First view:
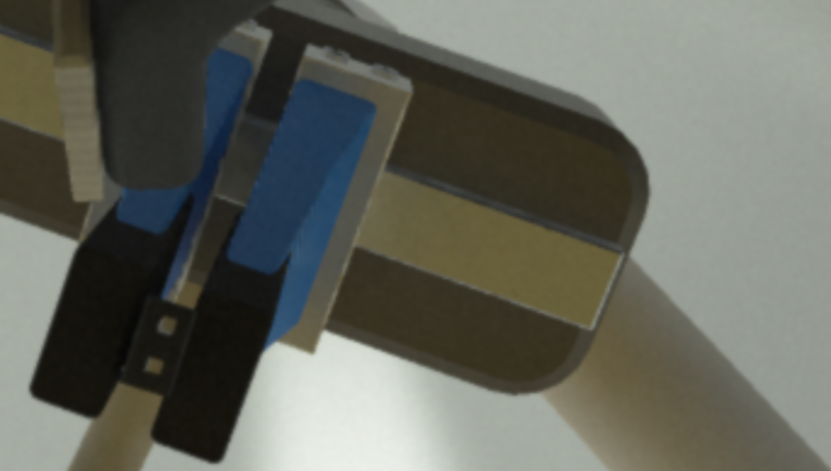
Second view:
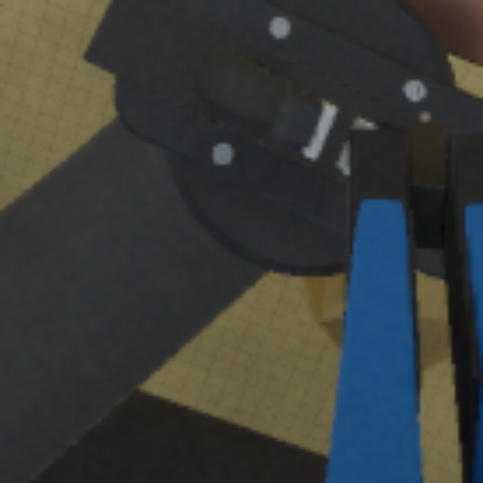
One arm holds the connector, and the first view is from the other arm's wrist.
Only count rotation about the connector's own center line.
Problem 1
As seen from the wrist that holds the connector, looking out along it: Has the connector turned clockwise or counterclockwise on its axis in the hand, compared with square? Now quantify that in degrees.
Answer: clockwise, 2°
